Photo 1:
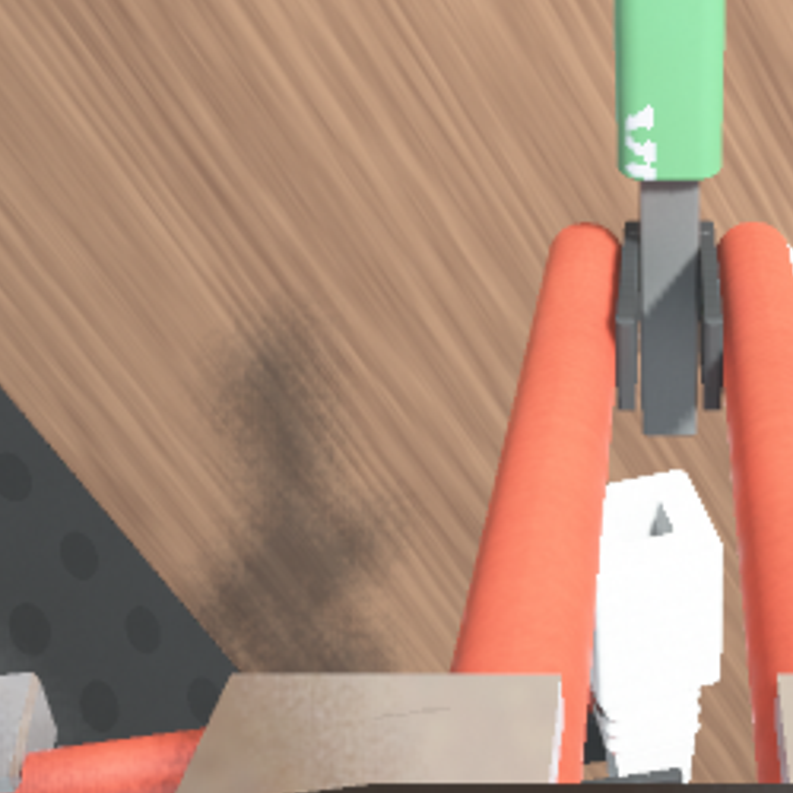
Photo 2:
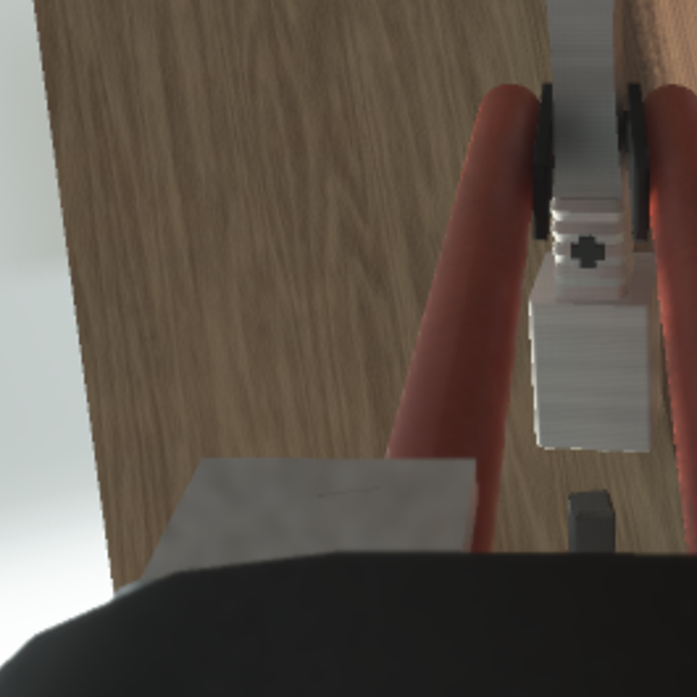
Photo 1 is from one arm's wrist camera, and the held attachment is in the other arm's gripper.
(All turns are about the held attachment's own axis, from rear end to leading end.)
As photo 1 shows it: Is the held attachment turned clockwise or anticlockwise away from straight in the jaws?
anticlockwise
